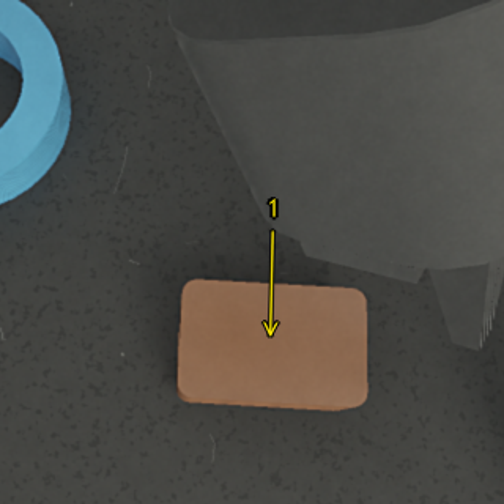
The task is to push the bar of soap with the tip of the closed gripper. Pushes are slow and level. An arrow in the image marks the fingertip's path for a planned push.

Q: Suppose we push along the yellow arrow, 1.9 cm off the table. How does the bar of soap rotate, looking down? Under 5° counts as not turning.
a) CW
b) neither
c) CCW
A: b
